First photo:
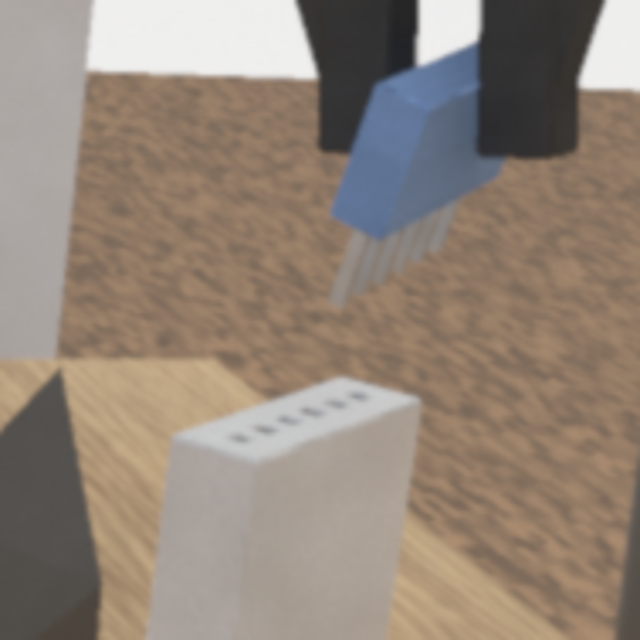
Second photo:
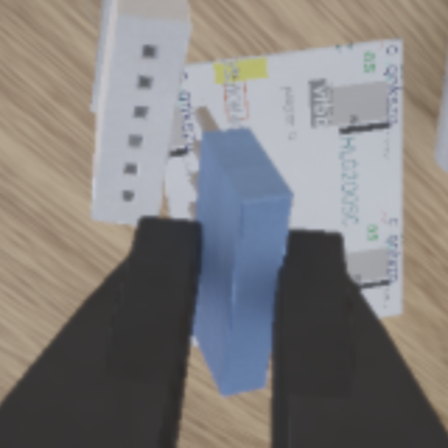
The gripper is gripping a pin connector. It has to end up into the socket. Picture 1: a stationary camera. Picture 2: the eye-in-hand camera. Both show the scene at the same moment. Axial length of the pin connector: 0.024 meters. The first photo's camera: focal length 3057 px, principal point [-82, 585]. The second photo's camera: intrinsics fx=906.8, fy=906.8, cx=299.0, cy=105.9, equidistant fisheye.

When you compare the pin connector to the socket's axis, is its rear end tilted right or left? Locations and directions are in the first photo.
Right
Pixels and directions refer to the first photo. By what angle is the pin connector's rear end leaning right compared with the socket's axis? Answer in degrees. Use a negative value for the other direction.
11.5
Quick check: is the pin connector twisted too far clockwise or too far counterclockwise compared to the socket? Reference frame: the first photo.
counterclockwise
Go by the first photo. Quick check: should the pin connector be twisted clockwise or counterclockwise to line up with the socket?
clockwise
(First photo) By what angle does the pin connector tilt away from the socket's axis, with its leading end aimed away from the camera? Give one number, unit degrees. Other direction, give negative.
8.3
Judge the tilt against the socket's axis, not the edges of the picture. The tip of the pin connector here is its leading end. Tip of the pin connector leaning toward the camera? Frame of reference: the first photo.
No
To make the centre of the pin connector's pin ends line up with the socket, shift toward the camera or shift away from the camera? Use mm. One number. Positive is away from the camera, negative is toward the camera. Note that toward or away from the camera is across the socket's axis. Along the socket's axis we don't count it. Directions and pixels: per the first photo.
3.1
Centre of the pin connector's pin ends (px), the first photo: [386, 275]
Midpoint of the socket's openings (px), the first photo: [301, 416]
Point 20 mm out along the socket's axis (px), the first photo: [325, 236]
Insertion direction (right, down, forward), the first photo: [-0.09, 0.94, 0.34]
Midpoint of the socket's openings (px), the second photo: [138, 127]
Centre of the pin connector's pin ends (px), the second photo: [194, 191]
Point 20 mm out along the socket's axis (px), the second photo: [139, 198]
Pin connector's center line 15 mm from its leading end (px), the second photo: [230, 259]
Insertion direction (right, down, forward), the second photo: [-0.17, -0.45, 0.88]
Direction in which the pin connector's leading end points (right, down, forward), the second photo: [-0.39, -0.50, 0.78]
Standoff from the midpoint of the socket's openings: 17.4 mm
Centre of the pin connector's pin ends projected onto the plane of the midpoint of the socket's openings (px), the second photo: [187, 130]
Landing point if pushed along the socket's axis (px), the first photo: [363, 432]
